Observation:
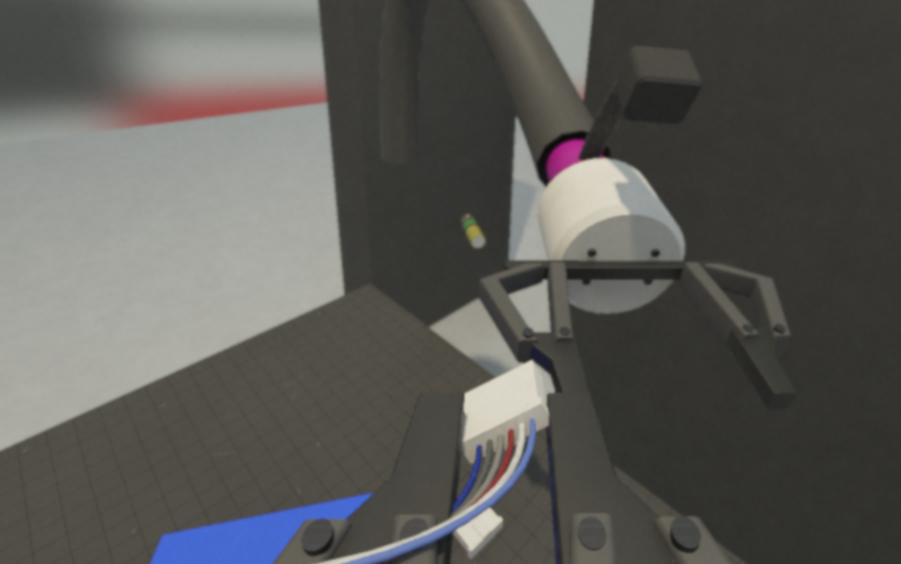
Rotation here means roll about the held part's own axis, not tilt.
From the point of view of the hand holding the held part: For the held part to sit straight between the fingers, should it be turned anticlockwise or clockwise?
Clockwise
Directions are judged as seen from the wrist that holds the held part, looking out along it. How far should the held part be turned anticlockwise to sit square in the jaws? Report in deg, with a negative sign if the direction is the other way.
-28
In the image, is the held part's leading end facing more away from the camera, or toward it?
Away
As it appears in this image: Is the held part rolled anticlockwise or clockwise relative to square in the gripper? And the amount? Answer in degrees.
28° anticlockwise
